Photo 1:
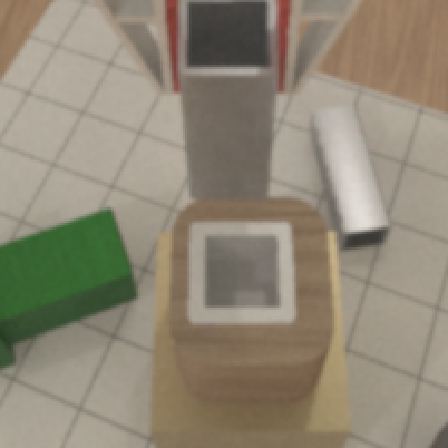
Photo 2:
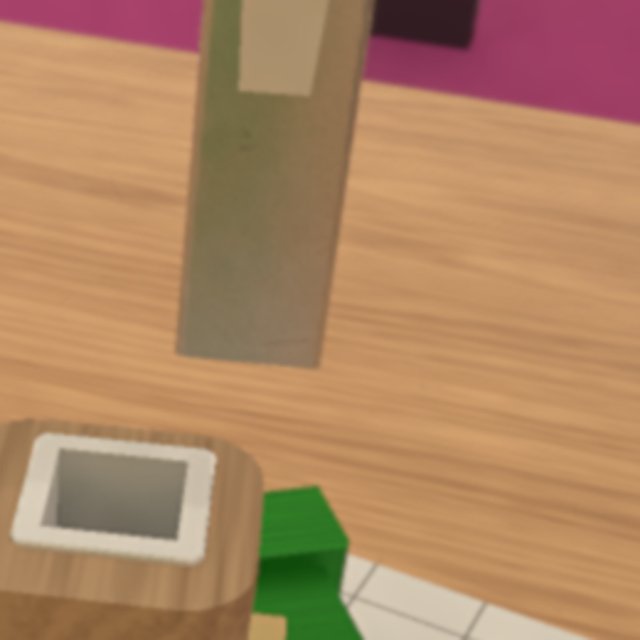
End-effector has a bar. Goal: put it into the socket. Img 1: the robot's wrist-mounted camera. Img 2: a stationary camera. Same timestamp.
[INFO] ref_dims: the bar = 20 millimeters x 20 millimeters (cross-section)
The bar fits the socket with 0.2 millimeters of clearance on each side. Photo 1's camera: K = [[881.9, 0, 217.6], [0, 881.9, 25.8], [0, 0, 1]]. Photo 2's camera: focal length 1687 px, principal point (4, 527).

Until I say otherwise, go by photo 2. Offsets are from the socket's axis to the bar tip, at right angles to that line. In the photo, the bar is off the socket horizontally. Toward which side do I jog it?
The left side

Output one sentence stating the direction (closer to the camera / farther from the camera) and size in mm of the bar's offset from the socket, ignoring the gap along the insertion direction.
The bar is 2.7 mm farther from the camera.

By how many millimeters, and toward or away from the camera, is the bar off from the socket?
2.7 mm away from the camera.
